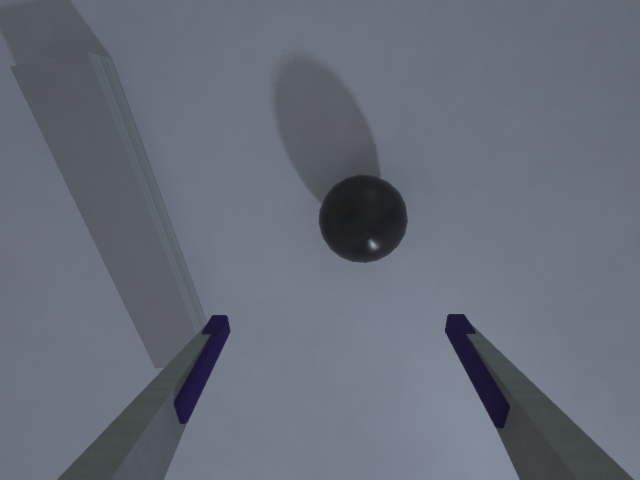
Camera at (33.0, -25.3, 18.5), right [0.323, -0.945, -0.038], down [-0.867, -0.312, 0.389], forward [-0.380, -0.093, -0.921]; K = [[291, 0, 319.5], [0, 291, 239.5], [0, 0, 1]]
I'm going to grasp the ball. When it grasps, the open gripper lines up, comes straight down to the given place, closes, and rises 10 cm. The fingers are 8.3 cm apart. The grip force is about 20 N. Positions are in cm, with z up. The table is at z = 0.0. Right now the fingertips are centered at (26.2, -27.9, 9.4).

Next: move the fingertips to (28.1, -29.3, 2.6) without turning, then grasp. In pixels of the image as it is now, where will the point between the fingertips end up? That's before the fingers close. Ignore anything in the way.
(367, 228)

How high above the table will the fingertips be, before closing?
2.6 cm

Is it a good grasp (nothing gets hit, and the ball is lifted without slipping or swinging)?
Yes

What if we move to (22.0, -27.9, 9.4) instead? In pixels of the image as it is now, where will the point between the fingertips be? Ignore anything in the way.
(303, 394)

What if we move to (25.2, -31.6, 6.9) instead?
(400, 325)

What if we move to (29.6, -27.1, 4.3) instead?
(344, 199)

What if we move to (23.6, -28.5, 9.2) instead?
(328, 369)

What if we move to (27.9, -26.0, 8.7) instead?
(304, 260)

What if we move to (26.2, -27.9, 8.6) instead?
(335, 310)

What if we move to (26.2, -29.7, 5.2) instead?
(368, 280)
